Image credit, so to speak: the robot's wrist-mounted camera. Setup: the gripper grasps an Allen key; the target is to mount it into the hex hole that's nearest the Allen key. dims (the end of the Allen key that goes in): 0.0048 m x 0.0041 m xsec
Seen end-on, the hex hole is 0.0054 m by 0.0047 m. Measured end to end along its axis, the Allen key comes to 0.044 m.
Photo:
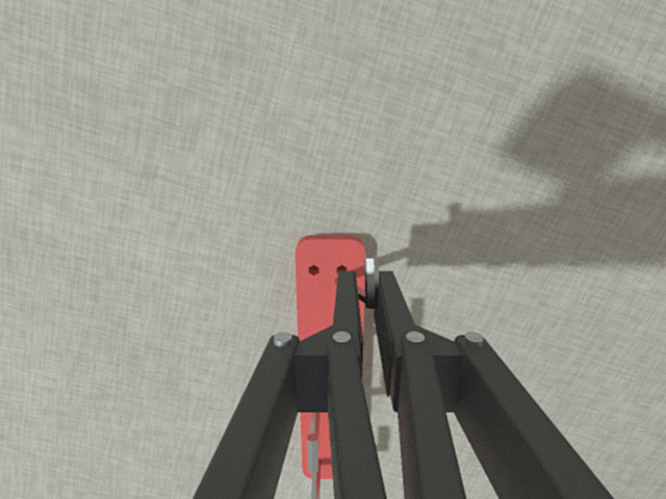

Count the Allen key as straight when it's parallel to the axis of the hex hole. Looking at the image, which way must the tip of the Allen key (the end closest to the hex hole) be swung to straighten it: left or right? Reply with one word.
right
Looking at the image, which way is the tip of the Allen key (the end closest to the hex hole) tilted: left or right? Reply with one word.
left
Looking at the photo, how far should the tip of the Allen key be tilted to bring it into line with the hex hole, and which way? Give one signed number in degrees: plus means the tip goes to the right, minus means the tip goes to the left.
15°
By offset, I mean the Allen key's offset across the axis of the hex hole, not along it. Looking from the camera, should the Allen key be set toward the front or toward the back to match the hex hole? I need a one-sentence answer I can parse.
It should be set toward the front.
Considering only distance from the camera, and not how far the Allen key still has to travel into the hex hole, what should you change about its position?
Move it closer to the camera
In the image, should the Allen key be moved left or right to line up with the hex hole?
Right
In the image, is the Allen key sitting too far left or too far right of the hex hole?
Left
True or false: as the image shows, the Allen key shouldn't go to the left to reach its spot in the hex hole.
True
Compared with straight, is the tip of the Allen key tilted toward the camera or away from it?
The tip is tilted 15° away from the camera.
